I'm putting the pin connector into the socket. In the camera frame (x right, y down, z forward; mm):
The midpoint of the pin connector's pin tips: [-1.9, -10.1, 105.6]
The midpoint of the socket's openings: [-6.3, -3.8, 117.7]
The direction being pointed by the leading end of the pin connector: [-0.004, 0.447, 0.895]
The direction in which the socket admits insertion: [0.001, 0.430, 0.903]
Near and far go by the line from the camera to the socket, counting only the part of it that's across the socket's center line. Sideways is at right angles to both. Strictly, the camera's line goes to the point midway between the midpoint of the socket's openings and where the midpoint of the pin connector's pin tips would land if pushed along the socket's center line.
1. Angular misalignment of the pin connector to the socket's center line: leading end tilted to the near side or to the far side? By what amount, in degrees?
Near side, 1°
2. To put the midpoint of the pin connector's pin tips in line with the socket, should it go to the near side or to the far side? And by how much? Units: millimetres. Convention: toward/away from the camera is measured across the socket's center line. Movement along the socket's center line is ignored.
0 mm
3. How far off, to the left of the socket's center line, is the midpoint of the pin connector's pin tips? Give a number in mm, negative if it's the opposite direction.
-4
